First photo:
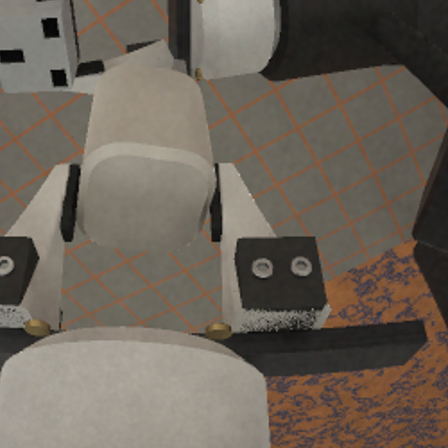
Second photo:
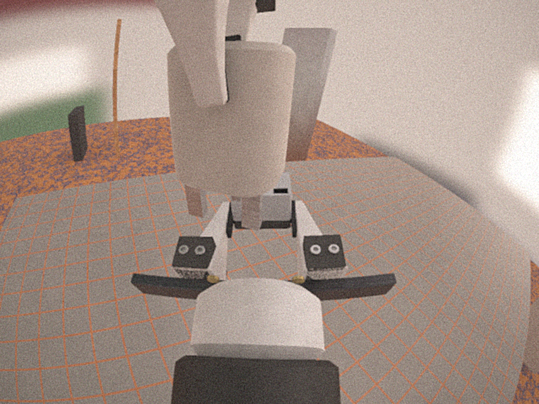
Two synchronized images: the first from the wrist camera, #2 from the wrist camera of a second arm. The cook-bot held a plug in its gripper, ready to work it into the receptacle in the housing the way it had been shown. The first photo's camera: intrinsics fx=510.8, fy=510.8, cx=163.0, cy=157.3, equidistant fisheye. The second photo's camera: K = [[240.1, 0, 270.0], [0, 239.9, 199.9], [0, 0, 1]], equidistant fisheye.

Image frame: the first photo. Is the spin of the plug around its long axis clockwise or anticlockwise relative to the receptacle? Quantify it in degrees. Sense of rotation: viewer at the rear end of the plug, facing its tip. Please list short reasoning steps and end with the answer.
Across its tip, its midline runs from (112, 85) to (176, 95)
Matched to the receptacle, that would run from (112, 91) to (177, 89)
So it's rolled about 13° clockwise
Answer: 13 deg clockwise

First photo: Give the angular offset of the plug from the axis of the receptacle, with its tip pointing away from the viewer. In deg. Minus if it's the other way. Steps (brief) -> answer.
If it were straight, the plug would be seen about 36° from end-on
It's seen about 30° from end-on
Its rear end leans 36 - 30 = 6° toward the viewer, so its tip points away from the viewer
Answer: 6
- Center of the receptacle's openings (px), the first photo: (30, 55)
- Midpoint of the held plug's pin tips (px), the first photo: (145, 90)
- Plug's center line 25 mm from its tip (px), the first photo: (144, 129)
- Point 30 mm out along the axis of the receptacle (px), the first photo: (11, 103)
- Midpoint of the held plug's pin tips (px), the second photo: (232, 206)
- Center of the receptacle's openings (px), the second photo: (261, 183)
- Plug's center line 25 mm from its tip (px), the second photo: (232, 148)
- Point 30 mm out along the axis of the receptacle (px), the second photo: (258, 133)
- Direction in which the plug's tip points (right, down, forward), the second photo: [-0.07, 0.83, 0.56]
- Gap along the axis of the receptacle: 12.6 mm
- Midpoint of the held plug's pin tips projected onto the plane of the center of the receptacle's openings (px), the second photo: (236, 230)
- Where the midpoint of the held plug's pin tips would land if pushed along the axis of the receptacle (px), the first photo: (146, 70)

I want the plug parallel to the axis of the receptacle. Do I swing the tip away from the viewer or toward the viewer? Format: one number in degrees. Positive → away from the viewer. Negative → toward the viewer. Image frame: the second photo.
-2

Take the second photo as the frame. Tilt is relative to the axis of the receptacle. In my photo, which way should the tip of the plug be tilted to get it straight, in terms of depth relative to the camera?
Toward the camera
